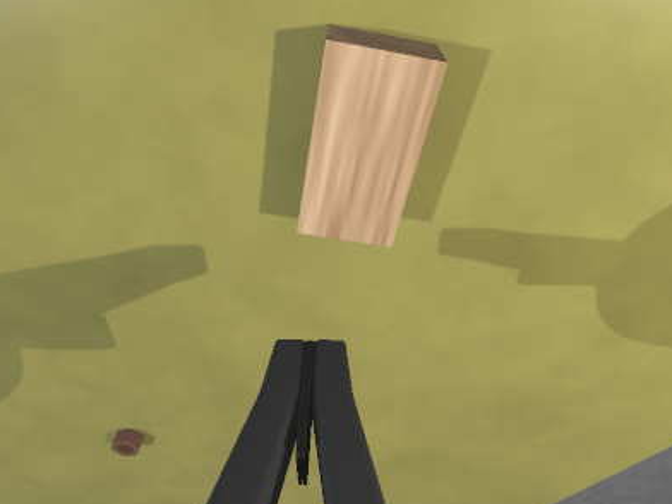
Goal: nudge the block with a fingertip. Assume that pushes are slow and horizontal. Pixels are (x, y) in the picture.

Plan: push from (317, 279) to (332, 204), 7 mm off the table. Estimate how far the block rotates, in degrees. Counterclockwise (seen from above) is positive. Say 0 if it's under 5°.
0
